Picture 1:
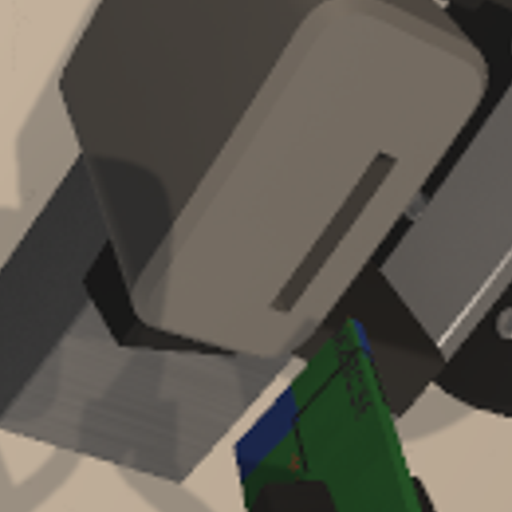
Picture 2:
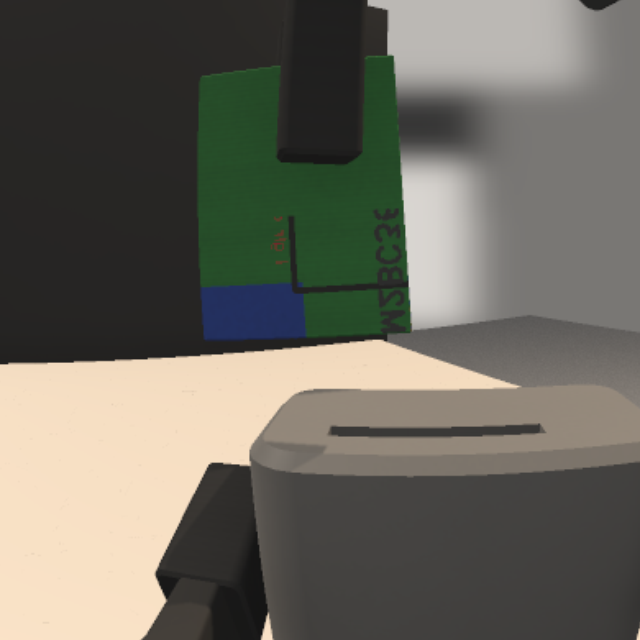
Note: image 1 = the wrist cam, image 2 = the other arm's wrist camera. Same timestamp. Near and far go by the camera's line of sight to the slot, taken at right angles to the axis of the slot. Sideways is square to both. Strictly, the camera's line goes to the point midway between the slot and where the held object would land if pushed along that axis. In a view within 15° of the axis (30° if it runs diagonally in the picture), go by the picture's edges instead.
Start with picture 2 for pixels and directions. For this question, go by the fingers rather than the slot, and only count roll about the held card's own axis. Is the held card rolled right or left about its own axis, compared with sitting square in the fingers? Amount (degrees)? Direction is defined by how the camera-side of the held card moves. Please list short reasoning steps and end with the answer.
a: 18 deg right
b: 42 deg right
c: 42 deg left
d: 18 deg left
Across its leading end, its midline runs from (207, 340) to (411, 331)
Square in the fingers, that would run from (199, 343) to (407, 328)
So it's rolled about 18° left
=> d

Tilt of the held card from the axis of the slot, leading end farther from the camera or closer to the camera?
Closer

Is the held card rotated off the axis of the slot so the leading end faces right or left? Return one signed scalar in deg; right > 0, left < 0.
3

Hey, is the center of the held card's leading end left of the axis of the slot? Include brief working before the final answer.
Leading end at (305, 337), slot at (437, 432)
Gap along the axis ≈ 11.3 mm
Pushed straight in, it lands at (309, 430)
Its miss has a component of 128.5 px left
Scale that way ≈ 8.65 px/mm
Offset = 128.5 / 8.65 = 14.9 mm
=> Yes
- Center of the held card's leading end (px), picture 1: (295, 386)
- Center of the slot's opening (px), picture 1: (332, 235)
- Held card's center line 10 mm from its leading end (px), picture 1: (311, 448)
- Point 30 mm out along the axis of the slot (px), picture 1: (421, 410)
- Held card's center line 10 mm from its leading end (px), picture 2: (300, 249)
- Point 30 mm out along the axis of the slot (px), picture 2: (438, 170)
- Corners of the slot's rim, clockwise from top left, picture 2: (330, 426), (539, 423), (546, 432), (326, 435)
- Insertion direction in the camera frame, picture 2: [0.00, 1.00, -0.01]
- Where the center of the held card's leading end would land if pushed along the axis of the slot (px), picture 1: (269, 324)

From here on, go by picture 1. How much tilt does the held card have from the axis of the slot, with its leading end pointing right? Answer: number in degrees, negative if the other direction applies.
6
